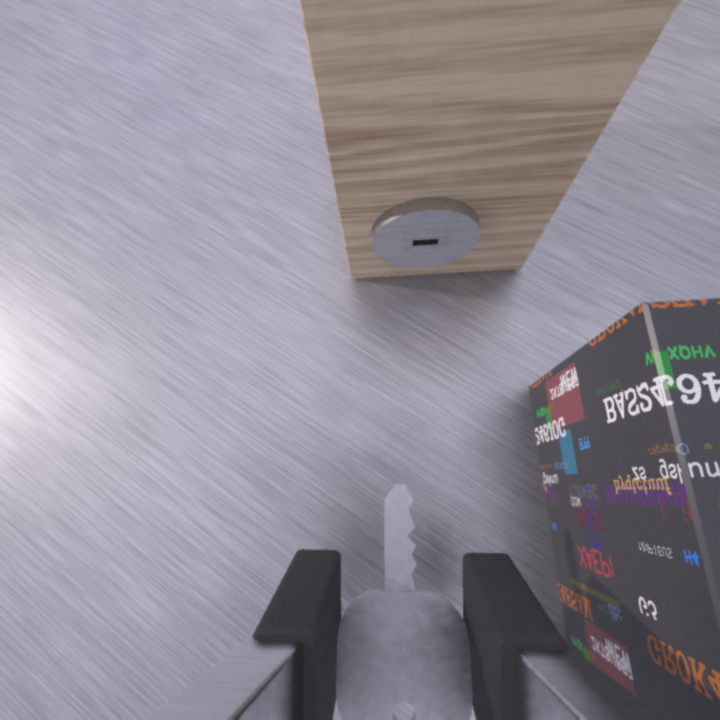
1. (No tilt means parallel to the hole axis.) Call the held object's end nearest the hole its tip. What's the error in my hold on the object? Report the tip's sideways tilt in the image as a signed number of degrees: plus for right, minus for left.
2°
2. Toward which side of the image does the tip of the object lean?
Right
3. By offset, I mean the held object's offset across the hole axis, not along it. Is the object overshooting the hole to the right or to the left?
left
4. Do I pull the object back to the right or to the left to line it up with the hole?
right
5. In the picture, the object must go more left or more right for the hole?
More right
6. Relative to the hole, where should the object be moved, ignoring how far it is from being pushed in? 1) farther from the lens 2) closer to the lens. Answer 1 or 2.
1
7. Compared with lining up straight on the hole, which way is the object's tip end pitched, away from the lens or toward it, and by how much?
Away from the lens, 4°
